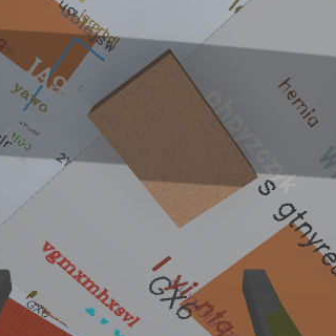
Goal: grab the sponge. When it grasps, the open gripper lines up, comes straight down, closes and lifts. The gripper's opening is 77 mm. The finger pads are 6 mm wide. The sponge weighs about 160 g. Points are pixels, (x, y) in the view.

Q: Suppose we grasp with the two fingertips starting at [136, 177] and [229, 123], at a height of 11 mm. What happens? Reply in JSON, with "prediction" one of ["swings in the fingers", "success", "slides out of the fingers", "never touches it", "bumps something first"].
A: {"prediction": "success"}
